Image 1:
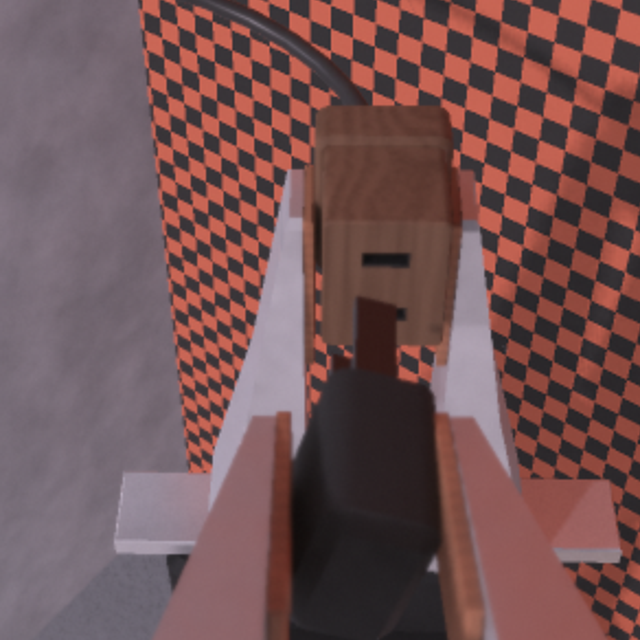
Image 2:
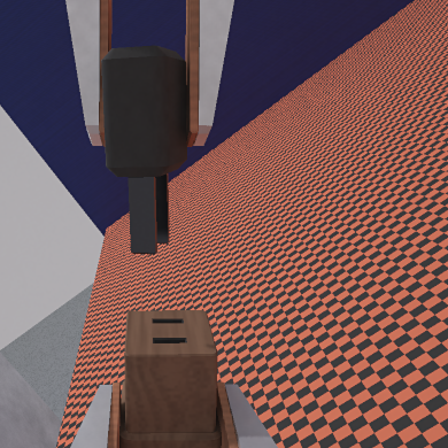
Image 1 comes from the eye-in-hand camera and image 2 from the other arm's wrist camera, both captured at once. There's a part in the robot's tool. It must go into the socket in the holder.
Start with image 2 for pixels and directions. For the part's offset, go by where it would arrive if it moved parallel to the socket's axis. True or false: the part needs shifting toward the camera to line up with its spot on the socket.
True
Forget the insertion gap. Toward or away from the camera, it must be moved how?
Toward the camera
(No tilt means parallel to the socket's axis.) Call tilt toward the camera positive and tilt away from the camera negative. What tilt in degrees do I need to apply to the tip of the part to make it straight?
-3.2°
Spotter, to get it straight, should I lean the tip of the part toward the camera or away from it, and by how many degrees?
Away from the camera, 3.2°
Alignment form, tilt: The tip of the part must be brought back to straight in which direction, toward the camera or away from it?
The tip must be brought back 3.2° away from the camera.
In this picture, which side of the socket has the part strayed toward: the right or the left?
It has strayed toward the left.
